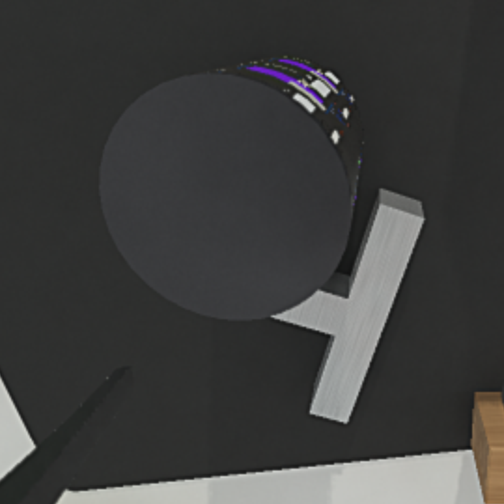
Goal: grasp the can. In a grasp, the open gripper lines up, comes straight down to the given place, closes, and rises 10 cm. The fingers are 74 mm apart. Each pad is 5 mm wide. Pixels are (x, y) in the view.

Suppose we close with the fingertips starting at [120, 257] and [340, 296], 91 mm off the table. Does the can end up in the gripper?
No.
